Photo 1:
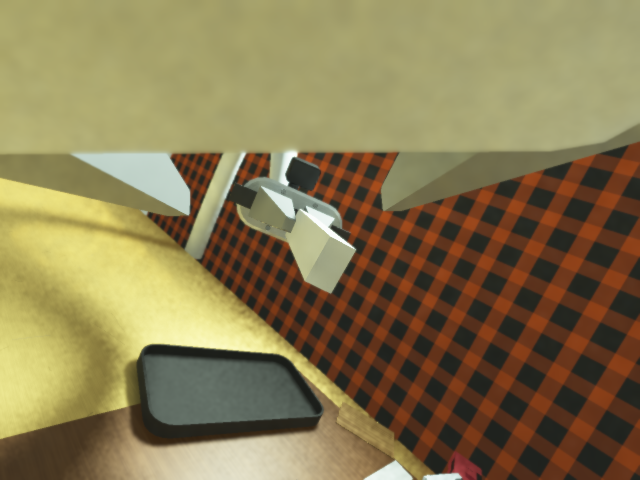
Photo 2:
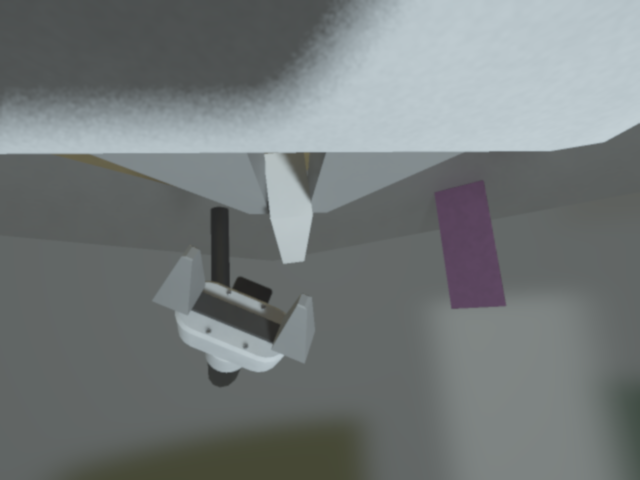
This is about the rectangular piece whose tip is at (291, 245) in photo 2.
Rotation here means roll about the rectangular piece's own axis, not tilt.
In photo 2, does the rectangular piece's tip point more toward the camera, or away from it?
away
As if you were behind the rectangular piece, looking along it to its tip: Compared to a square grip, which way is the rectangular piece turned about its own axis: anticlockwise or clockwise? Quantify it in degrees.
5° anticlockwise
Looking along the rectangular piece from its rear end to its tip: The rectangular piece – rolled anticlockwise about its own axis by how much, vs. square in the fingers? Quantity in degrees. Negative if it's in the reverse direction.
5
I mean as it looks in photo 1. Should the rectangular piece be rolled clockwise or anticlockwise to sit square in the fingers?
anticlockwise
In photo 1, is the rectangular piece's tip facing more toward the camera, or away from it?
toward
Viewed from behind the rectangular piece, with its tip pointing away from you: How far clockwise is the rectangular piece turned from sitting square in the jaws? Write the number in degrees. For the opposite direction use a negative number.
-5
